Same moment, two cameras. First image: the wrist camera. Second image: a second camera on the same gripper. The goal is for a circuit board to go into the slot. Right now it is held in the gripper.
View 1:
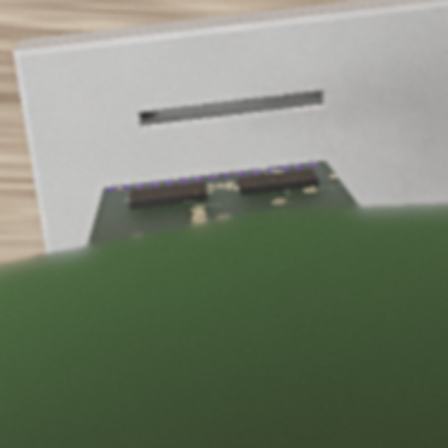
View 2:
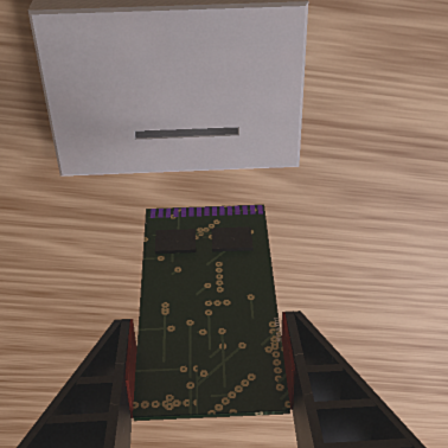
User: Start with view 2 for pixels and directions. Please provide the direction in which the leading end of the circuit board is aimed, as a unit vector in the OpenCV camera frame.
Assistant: [-0.05, -0.69, 0.72]

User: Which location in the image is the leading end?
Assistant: (205, 208)

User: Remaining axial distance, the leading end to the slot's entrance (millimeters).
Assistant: 41.7 mm

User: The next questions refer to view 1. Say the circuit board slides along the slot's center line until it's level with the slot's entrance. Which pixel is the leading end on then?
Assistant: (205, 113)

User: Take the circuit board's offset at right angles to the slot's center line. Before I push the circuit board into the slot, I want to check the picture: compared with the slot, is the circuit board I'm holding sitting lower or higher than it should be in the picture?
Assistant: lower

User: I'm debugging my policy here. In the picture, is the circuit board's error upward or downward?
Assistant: Downward

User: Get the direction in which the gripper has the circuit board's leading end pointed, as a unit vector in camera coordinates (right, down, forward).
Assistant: [-0.05, -0.19, 0.98]

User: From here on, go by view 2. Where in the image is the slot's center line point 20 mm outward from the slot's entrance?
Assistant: (187, 166)

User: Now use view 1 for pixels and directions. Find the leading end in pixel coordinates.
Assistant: (215, 178)

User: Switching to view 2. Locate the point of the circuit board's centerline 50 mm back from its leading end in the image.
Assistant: (210, 359)

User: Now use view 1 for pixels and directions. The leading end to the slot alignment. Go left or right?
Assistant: Right

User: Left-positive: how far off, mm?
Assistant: 4.6 mm

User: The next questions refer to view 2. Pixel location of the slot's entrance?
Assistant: (186, 133)

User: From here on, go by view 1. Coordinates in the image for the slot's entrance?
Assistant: (232, 108)

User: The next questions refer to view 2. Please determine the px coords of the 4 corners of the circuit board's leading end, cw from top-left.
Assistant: (145, 208), (264, 203), (264, 208), (146, 212)

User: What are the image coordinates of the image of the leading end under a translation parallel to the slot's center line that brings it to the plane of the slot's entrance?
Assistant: (201, 131)

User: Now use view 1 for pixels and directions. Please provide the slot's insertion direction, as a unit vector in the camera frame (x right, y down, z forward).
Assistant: [-0.05, -0.28, 0.96]

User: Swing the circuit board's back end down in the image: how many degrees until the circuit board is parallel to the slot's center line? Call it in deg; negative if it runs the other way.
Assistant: 5

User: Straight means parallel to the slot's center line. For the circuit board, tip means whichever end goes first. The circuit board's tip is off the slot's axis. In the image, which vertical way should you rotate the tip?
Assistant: Up

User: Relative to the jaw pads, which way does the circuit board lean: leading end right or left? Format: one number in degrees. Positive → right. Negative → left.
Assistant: -1

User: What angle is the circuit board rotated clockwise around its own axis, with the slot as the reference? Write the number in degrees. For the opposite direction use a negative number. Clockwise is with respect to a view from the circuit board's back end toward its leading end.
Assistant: 0

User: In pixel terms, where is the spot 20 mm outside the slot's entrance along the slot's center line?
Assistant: (239, 136)

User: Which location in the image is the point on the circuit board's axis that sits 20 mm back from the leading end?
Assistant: (221, 208)

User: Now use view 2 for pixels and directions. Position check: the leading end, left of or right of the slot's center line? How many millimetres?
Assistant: Right, 4.7 mm

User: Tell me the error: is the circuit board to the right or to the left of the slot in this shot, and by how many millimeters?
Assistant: To the right, 4.7 millimeters
